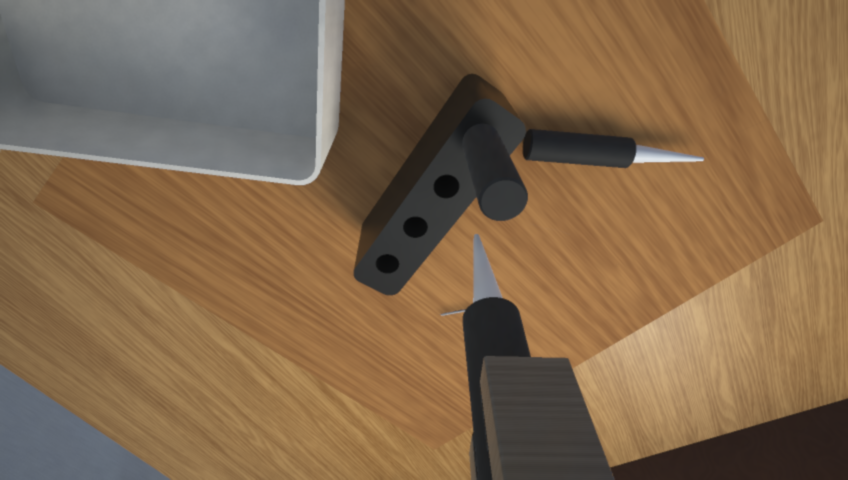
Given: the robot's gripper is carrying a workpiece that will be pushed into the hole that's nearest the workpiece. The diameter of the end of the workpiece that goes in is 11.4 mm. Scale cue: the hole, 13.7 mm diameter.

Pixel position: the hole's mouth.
[446, 186]

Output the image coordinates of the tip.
[476, 236]

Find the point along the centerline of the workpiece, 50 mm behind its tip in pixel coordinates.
[491, 322]

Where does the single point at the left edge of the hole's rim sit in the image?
[433, 189]

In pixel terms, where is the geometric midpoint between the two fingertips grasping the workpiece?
[514, 410]

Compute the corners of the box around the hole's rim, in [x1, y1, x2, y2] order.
[433, 174, 459, 198]

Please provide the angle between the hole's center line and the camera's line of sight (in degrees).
26 deg

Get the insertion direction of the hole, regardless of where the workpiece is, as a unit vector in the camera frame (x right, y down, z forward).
[-0.02, -0.53, 0.85]

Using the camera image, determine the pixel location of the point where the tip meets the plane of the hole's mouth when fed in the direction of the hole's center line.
[463, 179]

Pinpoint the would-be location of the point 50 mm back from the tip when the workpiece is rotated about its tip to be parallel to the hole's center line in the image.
[496, 318]

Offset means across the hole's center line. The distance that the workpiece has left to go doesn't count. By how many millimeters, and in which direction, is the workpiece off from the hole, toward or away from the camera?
2.3 mm toward the camera

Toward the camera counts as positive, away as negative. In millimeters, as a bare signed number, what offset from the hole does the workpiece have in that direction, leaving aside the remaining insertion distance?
2.3

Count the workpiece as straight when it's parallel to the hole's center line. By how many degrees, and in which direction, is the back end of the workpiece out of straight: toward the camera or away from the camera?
2°, away from the camera

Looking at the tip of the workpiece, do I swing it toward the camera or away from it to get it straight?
Away

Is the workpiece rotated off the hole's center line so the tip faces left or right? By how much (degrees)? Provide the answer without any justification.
right, 2 deg

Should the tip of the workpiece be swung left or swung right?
It should be swung left.
